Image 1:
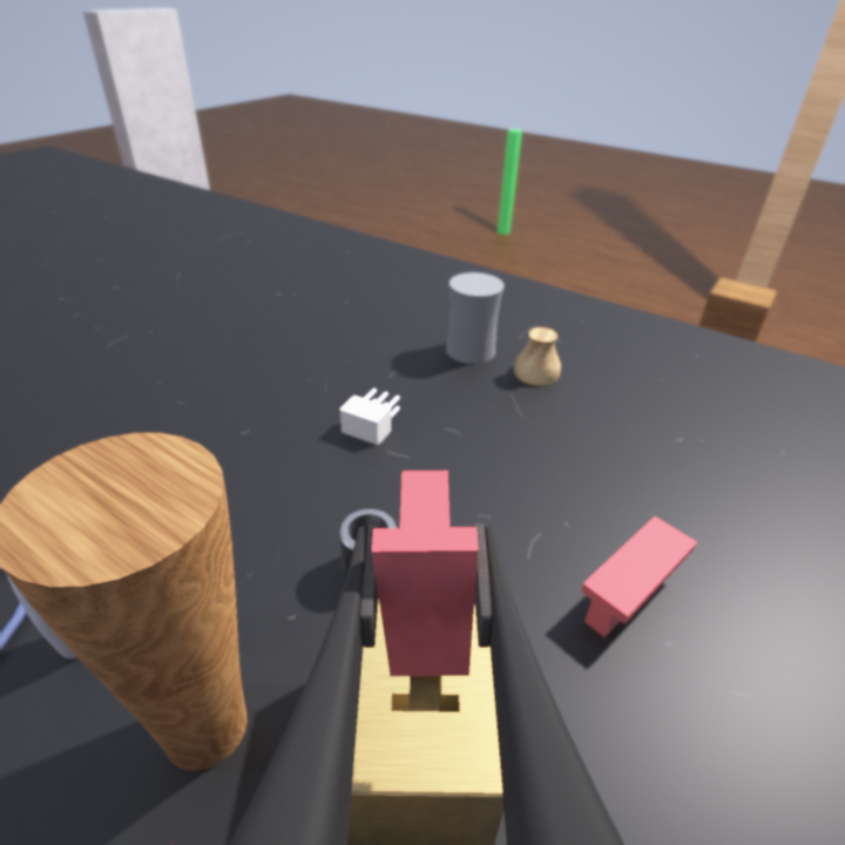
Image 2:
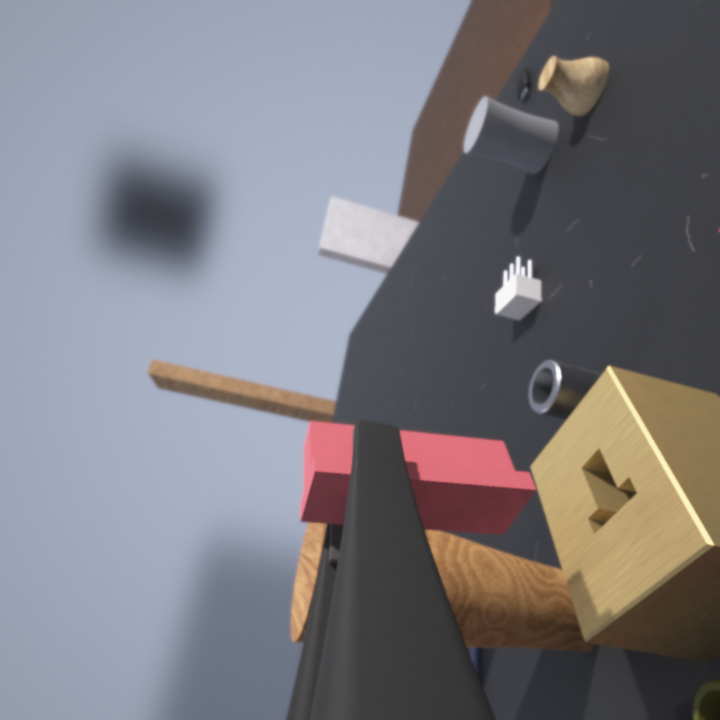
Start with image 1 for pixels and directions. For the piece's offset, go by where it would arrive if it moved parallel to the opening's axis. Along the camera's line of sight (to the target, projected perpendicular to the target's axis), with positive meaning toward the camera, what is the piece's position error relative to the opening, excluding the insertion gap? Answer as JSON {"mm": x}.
{"mm": 6.6}
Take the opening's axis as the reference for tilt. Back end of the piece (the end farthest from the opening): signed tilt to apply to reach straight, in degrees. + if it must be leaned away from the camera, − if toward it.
6°
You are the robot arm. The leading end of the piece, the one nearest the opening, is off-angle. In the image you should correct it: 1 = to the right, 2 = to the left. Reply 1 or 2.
2
